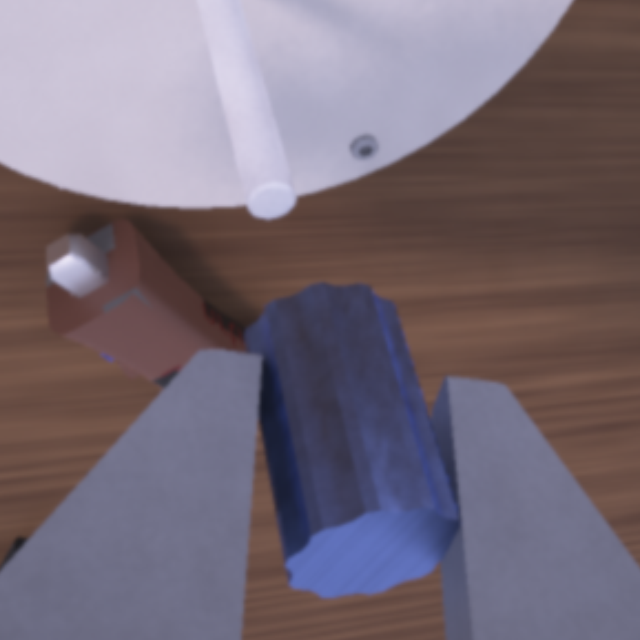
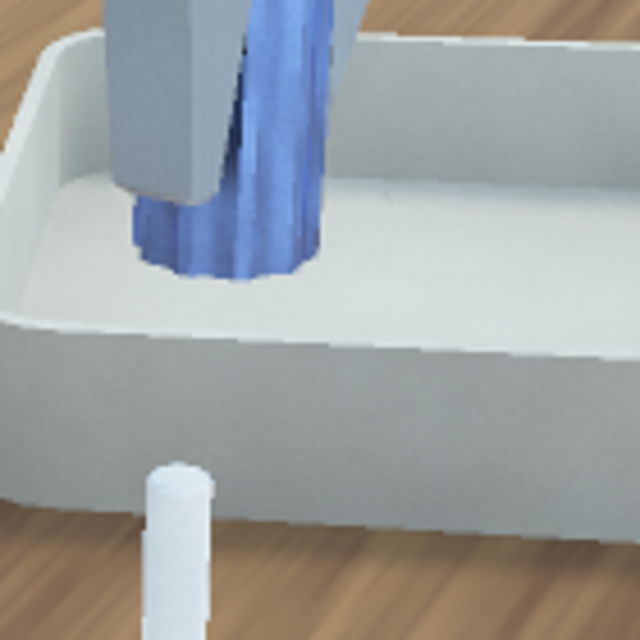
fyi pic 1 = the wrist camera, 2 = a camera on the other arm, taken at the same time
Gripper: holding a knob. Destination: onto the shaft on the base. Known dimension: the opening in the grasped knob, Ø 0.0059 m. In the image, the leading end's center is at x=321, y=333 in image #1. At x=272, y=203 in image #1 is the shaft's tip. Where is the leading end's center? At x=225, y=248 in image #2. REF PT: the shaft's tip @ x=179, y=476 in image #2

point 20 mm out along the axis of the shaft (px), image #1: x=309, y=343
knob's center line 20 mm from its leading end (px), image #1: x=366, y=519
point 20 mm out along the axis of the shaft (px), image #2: x=186, y=257
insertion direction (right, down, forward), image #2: [0.01, 0.86, 0.50]
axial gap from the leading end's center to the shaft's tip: 21.5 mm
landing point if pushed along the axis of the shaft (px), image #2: x=216, y=485
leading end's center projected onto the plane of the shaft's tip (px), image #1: x=279, y=180
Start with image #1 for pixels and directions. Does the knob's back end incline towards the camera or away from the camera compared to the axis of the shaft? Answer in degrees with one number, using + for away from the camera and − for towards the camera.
-0.4
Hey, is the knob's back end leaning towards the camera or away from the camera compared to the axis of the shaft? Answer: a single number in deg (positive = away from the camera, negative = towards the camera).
-0.4
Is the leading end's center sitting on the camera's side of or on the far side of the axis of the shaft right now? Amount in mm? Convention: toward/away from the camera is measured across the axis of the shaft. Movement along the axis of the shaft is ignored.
camera's side, 3.2 mm
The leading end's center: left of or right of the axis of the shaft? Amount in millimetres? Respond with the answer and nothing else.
right, 1.4 mm
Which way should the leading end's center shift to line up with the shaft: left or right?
left
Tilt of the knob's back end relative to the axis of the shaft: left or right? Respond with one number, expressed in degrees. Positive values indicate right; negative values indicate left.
-1.5
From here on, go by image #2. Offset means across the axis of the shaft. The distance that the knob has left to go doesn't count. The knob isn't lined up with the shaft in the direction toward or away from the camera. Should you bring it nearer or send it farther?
Farther
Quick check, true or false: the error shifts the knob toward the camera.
True
